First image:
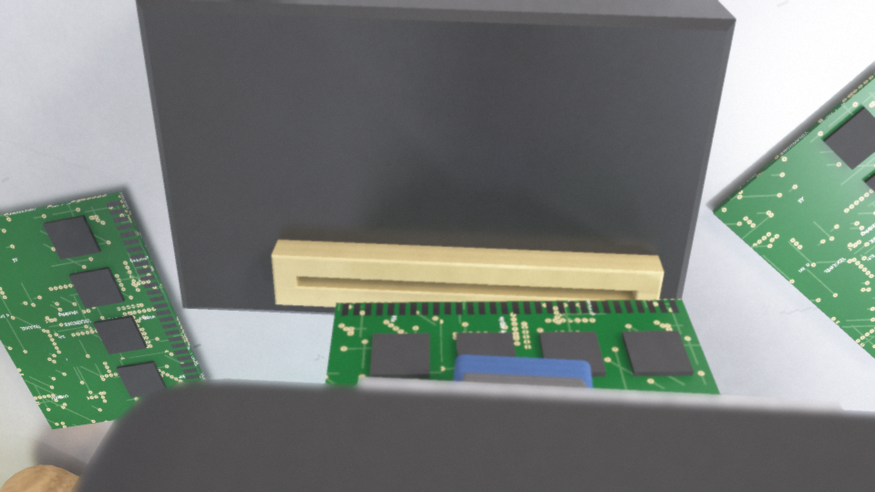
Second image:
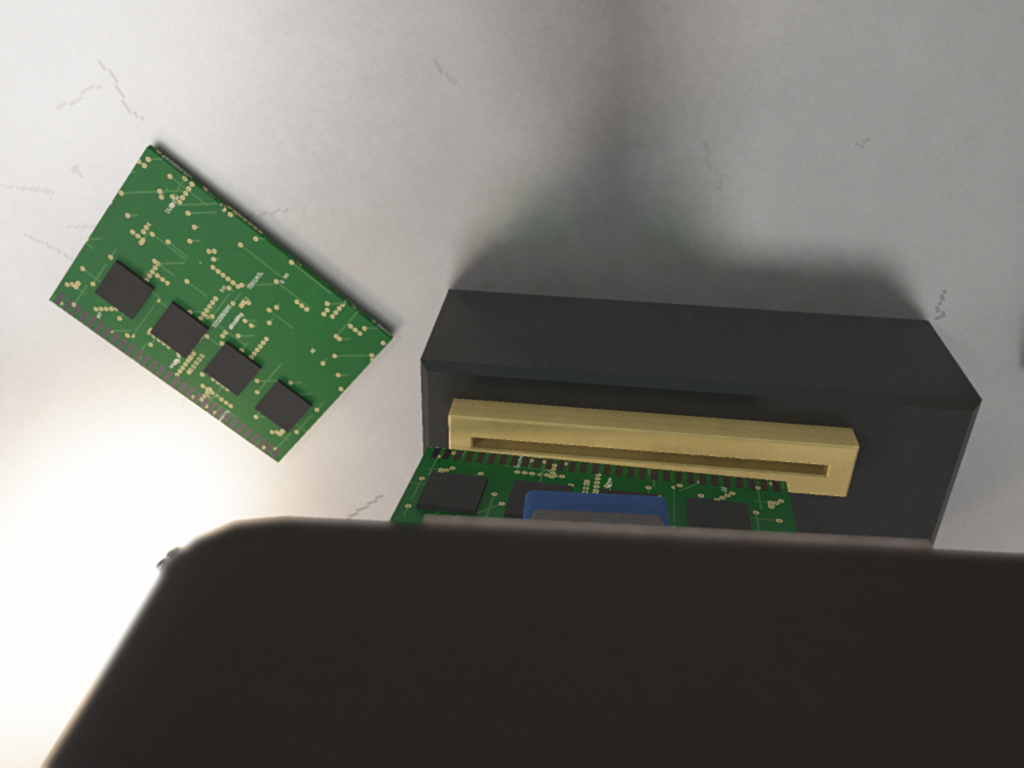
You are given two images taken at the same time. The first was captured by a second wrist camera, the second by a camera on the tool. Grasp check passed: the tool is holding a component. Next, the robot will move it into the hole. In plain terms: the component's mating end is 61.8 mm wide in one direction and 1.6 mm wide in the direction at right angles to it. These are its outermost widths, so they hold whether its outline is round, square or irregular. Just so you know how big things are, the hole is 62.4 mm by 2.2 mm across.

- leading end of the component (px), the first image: [509, 303]
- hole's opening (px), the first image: [465, 289]
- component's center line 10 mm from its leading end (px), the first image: [514, 340]
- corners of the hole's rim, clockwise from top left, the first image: [298, 277], [634, 291], [632, 301], [299, 287]
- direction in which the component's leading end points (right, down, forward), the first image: [-0.02, -0.57, 0.82]
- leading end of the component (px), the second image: [601, 466]
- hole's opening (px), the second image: [647, 457]
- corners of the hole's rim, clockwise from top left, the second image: [474, 438], [826, 465], [823, 476], [474, 448]
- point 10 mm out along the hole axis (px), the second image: [648, 491]
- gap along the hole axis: 4.1 mm
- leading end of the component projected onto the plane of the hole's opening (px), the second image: [601, 453]
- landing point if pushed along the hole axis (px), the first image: [508, 291]

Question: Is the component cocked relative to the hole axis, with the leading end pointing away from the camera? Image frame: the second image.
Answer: yes

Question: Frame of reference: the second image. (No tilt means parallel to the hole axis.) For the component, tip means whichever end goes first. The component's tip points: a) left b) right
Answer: b

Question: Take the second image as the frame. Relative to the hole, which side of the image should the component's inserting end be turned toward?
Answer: Left

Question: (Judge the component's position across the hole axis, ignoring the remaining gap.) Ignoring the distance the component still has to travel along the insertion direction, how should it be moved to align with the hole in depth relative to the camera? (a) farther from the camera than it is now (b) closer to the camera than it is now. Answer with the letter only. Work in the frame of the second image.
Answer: a

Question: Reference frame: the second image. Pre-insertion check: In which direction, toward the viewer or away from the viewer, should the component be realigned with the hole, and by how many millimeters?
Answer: Away from the viewer, 0.7 mm

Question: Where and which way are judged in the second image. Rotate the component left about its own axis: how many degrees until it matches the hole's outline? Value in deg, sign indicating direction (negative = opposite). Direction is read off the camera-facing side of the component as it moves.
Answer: -1.2

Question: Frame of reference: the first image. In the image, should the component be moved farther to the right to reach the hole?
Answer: No

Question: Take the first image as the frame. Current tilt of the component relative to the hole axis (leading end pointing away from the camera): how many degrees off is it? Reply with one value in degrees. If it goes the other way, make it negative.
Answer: -5.0

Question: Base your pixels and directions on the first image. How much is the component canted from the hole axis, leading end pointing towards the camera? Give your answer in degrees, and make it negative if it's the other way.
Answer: 5.0
